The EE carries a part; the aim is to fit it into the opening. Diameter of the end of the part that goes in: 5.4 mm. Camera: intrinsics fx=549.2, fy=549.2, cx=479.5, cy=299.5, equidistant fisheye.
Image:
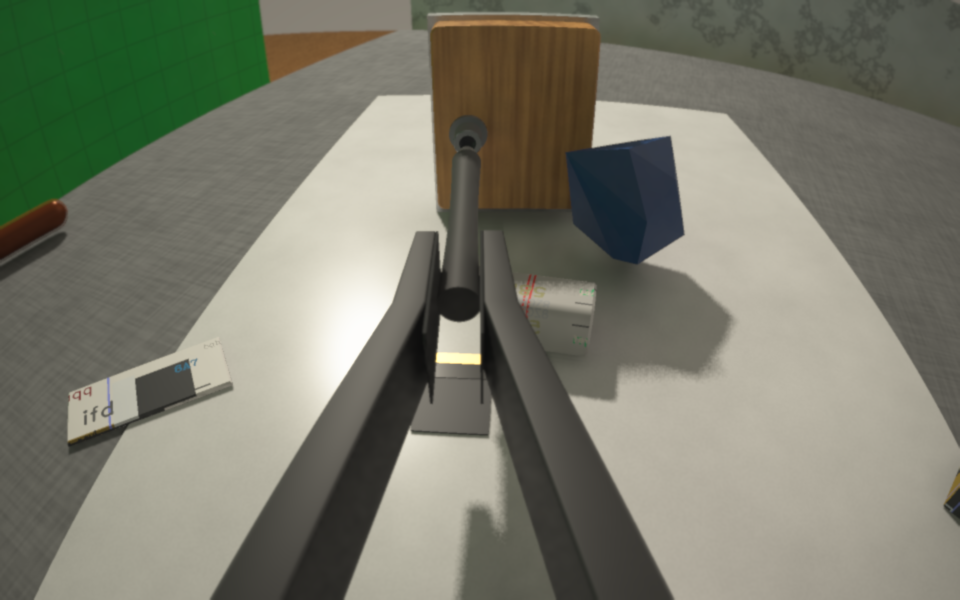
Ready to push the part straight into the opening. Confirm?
Yes. It's lined up and straight, so guide it straight in.
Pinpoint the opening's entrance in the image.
(467, 143)
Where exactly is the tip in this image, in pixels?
(467, 153)
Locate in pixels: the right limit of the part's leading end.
(475, 153)
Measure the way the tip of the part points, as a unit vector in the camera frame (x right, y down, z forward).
[0.00, -0.61, 0.79]
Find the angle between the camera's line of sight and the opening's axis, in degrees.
21 degrees
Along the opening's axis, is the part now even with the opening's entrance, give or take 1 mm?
no
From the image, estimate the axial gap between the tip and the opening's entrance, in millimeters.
9 mm
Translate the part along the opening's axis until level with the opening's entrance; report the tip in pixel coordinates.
(467, 143)
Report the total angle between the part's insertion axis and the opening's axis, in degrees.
0 degrees
